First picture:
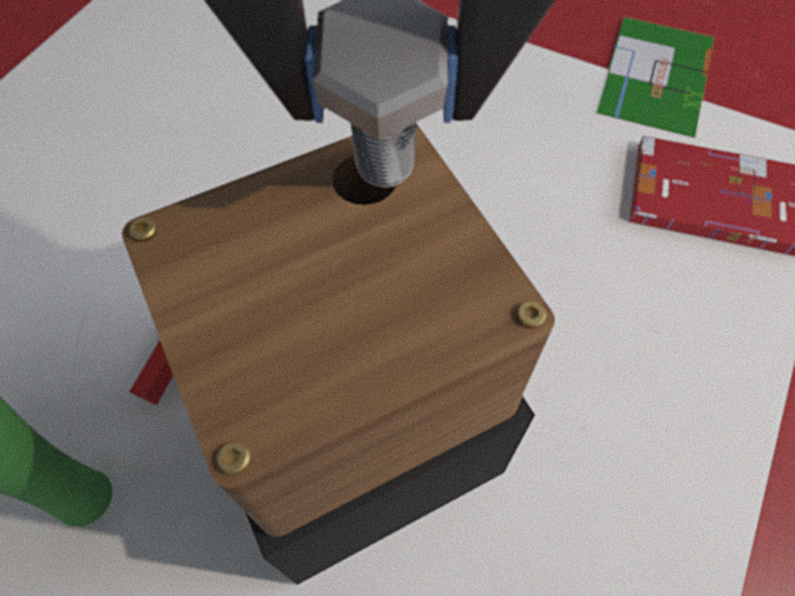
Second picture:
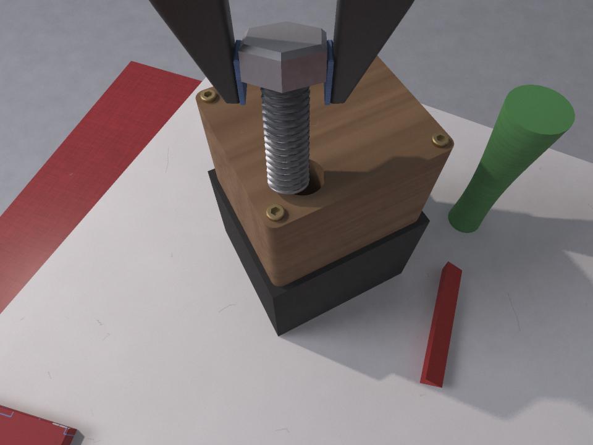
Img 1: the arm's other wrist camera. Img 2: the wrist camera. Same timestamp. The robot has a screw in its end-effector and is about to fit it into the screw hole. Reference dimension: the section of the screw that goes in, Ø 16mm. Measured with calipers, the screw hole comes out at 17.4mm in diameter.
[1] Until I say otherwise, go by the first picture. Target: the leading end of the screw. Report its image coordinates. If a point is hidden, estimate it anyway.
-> (384, 160)

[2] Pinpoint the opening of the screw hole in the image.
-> (364, 179)

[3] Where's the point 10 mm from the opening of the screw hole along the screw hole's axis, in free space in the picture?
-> (362, 153)

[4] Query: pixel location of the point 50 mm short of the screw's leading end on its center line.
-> (381, 52)

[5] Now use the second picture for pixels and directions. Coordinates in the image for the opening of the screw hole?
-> (302, 176)

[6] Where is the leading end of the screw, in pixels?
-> (288, 182)

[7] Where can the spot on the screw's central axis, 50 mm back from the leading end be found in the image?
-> (284, 46)

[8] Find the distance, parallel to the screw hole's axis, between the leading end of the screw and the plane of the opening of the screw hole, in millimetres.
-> 2.4 mm

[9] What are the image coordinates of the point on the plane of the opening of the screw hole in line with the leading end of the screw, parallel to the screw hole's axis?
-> (288, 185)

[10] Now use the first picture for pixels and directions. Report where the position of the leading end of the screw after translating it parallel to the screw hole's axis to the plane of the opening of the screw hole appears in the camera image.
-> (384, 166)

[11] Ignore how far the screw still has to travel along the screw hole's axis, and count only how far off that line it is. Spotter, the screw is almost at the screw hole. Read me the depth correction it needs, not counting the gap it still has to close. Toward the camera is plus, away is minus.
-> +4.0 mm

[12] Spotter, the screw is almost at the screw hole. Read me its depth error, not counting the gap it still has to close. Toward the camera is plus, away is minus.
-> -4.0 mm

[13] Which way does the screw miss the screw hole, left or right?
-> right

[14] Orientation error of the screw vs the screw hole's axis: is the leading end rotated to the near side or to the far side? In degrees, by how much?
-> far side, 18 degrees

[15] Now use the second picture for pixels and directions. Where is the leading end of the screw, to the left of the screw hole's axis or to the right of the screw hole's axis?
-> left

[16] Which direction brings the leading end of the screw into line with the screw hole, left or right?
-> right
